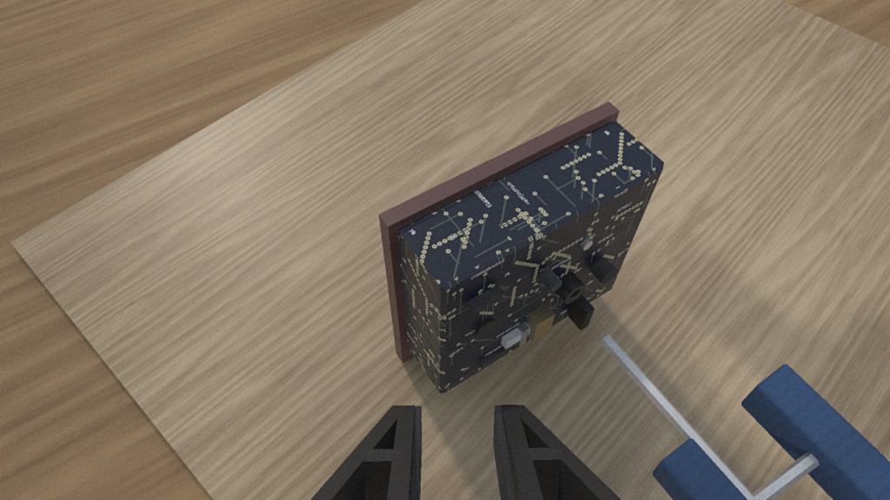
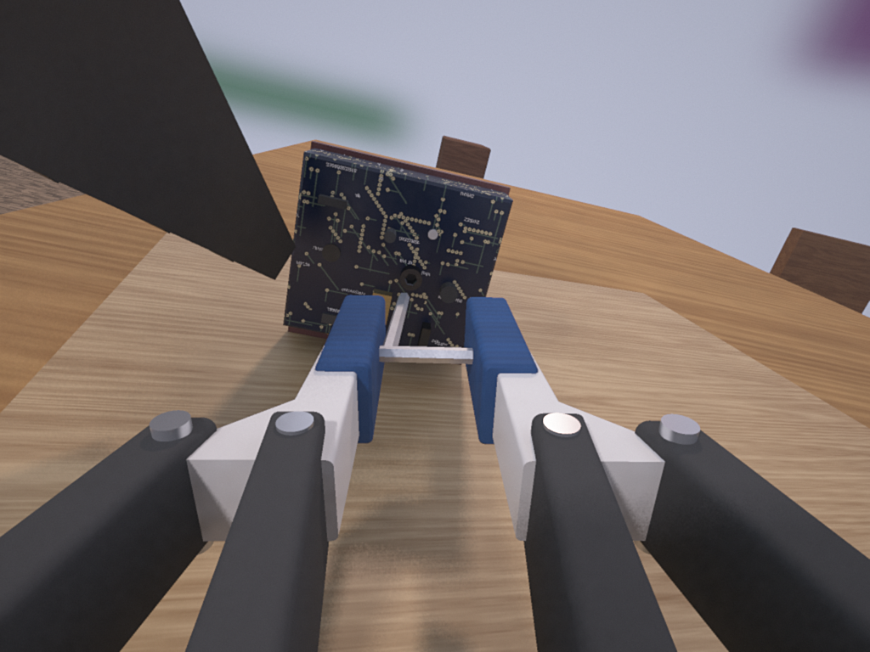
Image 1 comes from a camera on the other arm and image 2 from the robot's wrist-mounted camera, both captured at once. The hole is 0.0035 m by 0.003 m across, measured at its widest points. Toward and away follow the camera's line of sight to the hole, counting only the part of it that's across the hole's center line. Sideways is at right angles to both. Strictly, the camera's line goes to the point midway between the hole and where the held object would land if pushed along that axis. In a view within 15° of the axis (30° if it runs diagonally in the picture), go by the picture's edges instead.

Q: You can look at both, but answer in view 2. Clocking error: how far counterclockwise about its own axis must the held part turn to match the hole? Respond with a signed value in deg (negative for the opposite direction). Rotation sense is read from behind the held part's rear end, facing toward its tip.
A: -11
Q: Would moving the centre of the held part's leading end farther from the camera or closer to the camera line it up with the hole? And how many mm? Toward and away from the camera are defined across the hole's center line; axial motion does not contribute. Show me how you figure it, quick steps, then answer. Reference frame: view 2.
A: View 2: tip at (404, 297), hole at (410, 279)
View 1: tip at (604, 338), hole at (575, 294)
Let g be the gap along the axis, d the offset away from view 2's camera, and s the offset to the right in view 2
s ≈ -1.6 mm
In view 2 it looks 5.2 mm out along the axis: 0.3 g + 0.95 d + 0.02 s = 5.2
In view 1 it looks 12.9 mm out along the axis: 0.95 g + 0.29 d + 0.11 s = 12.9
Solving: g = 13.4 mm, d = 1.3 mm
=> 1.3 mm closer
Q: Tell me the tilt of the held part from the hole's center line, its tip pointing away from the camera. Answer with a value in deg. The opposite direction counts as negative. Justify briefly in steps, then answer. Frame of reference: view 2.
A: If it were straight, the held part would be seen about 20° from end-on
It's seen about 14° from end-on
Its rear end leans 20 - 14 = 6° closer to the camera, so its tip points farther from the camera
=> 6
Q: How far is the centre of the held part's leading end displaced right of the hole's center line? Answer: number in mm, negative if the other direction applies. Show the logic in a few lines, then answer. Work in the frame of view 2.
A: Tip at (404, 297), hole at (410, 279)
Gap along the axis ≈ 13.4 mm
Pushed straight in, it lands at (405, 283)
Its miss has a component of 5.1 px left
Scale that way ≈ 3.2 px/mm
Offset = 5.1 / 3.2 = 1.6 mm
=> -1.6
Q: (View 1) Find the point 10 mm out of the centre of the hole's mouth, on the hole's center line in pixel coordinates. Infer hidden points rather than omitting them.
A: (601, 322)
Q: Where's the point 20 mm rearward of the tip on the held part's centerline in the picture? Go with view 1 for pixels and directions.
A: (659, 400)
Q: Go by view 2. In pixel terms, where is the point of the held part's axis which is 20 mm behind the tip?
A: (398, 316)
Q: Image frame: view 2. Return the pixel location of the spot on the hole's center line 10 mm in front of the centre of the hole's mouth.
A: (410, 289)
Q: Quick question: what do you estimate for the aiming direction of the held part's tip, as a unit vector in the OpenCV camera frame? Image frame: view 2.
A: [0.01, -0.29, 0.96]
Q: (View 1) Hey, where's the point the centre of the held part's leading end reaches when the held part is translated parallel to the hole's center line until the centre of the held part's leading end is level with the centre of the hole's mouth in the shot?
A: (570, 300)
